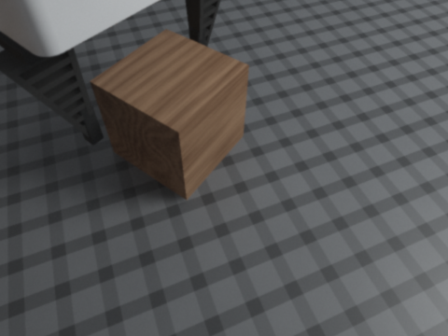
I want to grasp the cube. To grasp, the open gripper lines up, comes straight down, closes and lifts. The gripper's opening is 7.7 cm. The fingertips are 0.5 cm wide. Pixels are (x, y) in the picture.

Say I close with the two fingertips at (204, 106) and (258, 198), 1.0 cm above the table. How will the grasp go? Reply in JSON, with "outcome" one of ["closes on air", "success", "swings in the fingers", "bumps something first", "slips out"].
{"outcome": "bumps something first"}
